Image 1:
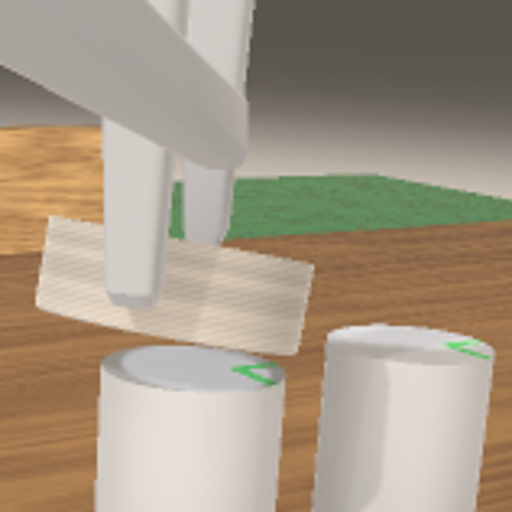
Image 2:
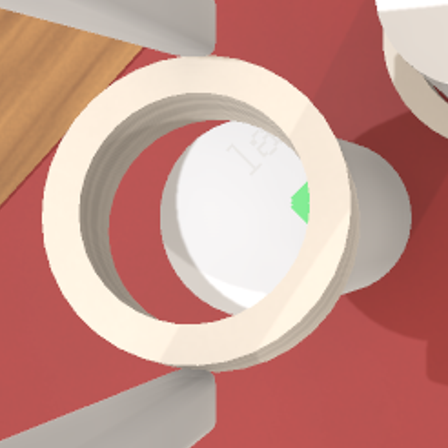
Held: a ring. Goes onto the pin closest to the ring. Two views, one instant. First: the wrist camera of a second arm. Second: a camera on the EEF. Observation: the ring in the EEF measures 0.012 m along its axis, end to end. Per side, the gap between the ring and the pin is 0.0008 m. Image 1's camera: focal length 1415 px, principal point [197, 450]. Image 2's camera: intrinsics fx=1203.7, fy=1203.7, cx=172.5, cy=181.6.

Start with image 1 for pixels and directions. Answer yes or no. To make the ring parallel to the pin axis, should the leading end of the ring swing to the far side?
Yes
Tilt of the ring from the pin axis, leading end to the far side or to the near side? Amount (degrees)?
Near side, 10°
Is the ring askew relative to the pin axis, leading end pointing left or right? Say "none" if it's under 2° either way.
Left
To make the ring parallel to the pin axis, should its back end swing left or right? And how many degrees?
Left, 7°
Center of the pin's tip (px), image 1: [193, 367]
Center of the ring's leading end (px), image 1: [166, 329]
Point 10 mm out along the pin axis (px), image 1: [198, 292]
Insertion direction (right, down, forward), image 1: [-0.06, 0.95, 0.30]
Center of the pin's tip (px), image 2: [254, 217]
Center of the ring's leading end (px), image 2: [213, 225]
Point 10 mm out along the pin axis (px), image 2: [231, 217]
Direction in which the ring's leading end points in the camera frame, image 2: [0.23, 0.21, 0.95]
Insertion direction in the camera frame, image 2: [0.32, 0.03, 0.95]
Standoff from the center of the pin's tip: 5 mm
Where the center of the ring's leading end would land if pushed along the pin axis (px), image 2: [224, 224]
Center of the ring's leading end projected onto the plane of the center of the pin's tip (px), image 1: [164, 366]
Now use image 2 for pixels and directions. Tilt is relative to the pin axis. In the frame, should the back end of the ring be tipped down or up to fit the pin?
down
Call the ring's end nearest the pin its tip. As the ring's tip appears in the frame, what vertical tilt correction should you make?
Tip tilted up
